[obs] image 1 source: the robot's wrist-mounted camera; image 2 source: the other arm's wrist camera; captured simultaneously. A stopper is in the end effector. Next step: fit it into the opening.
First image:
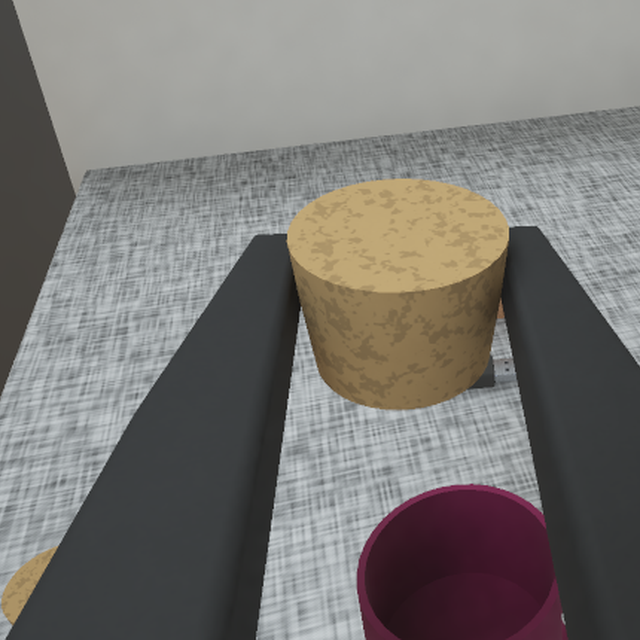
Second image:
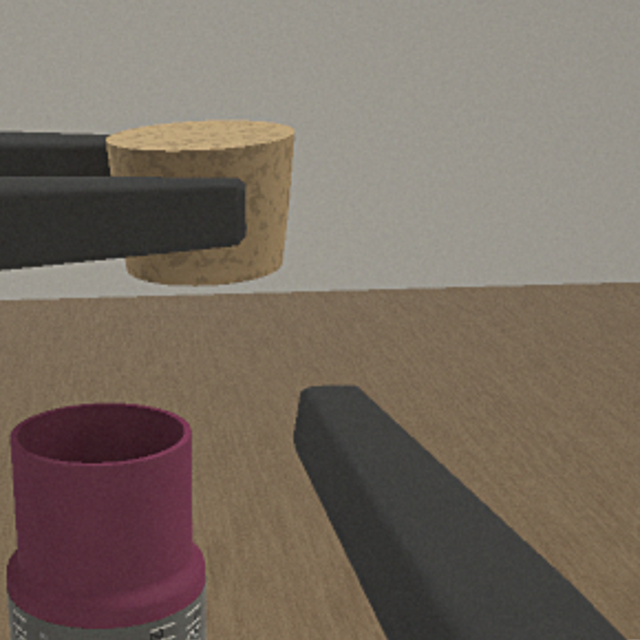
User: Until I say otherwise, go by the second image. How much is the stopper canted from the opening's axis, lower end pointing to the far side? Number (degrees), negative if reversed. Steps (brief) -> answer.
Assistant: If it were straight, the stopper would be seen about 78° from end-on
It's seen about 75° from end-on
Its back end leans 78 - 75 = 3° to the near side, so its lower end points to the far side
=> 3

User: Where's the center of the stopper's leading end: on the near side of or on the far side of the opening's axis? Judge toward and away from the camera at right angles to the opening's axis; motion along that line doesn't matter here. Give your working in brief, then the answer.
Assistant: The second image: lower end at (204, 264), opening at (100, 431)
The first image: lower end at (404, 349), opening at (460, 563)
Let g be the gap along the axis, d the offset away from the second image's camera, and s the offset to the right in the second image
s ≈ 19.2 mm
In the second image it looks 28.7 mm out along the axis: 0.94 g + 0.34 d - 0.02 s = 28.7
In the first image it looks -6.6 mm across the axis (right is positive): -0.99 d - 0.14 s = -6.6
Solving: g = 29.5 mm, d = 4.0 mm
=> far side
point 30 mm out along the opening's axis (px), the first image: (451, 424)
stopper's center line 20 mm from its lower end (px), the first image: (400, 244)
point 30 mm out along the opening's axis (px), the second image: (94, 269)
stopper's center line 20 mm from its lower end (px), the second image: (200, 149)
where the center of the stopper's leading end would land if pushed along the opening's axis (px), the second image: (205, 422)
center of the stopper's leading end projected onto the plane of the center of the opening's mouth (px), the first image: (417, 480)

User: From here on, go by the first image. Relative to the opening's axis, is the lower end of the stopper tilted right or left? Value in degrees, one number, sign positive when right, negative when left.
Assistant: -3
